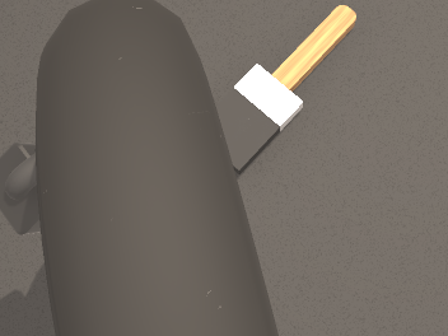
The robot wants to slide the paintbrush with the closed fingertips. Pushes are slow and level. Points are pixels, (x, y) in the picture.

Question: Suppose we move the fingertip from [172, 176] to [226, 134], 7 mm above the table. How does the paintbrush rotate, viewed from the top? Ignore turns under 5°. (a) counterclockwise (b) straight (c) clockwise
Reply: b
